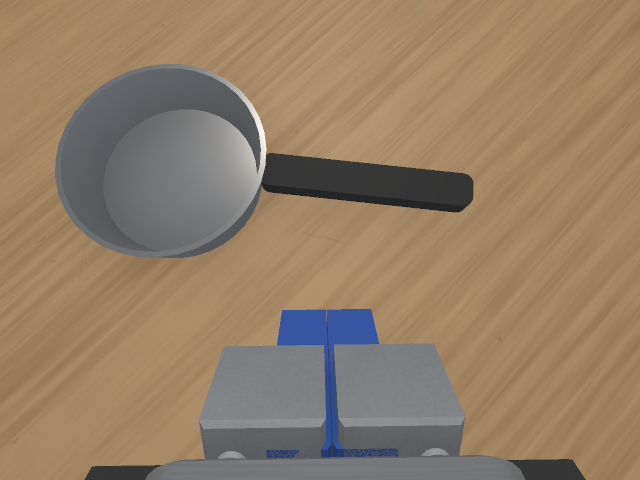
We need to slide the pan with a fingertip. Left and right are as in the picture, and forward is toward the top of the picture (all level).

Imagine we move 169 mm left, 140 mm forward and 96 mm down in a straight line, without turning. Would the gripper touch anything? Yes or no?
No
